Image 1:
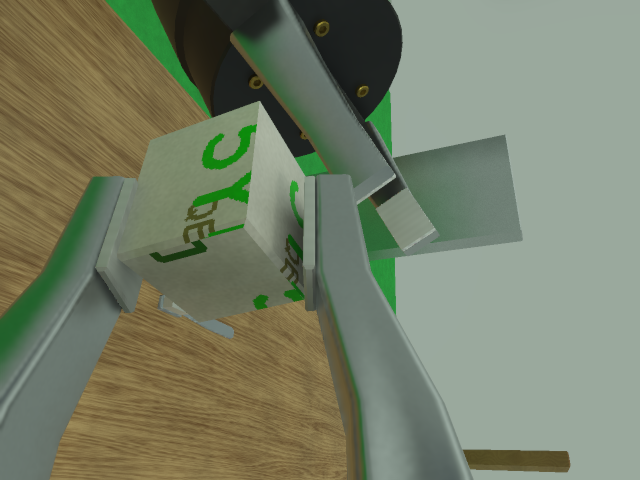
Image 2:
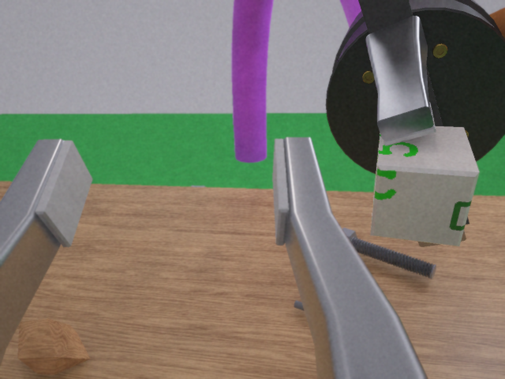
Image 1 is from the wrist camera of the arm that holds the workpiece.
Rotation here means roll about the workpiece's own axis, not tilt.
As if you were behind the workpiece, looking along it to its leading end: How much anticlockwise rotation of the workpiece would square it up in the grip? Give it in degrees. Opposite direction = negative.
-22
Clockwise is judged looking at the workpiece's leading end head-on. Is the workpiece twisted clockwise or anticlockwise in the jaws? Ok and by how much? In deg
22 degrees clockwise
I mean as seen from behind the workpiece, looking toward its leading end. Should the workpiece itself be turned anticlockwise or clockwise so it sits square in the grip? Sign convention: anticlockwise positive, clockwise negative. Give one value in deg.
-22
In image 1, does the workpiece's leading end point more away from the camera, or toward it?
away
